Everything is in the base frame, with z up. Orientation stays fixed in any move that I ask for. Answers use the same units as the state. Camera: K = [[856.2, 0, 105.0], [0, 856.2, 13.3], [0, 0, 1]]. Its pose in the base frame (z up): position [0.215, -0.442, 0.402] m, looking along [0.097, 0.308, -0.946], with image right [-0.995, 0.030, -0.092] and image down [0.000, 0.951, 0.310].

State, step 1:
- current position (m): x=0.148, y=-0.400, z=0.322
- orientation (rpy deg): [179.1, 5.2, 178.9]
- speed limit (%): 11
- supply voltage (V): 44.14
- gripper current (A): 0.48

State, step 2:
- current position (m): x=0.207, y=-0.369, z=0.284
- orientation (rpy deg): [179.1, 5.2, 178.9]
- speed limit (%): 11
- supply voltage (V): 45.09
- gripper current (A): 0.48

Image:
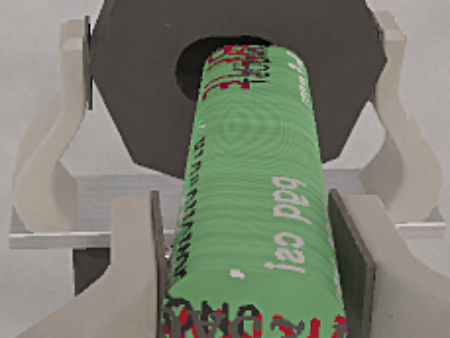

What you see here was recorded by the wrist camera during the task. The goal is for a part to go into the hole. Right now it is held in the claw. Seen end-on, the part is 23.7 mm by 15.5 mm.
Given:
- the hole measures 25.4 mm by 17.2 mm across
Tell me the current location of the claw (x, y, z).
x=0.207, y=-0.369, z=0.284
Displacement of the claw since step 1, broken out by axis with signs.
x=0.059, y=0.031, z=-0.038
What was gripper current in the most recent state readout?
0.48 A
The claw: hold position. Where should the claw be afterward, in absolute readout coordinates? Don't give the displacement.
x=0.207, y=-0.369, z=0.284
